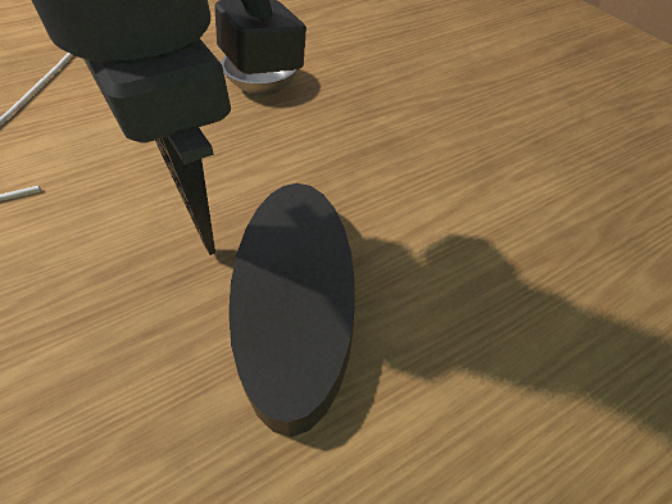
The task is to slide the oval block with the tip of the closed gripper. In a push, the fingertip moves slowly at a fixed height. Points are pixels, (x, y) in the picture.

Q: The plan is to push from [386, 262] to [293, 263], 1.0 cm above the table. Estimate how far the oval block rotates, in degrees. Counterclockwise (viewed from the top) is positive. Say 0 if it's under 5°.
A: 24

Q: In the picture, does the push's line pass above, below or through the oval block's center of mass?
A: Above it

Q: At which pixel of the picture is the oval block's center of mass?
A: [294, 291]

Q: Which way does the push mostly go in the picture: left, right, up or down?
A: left
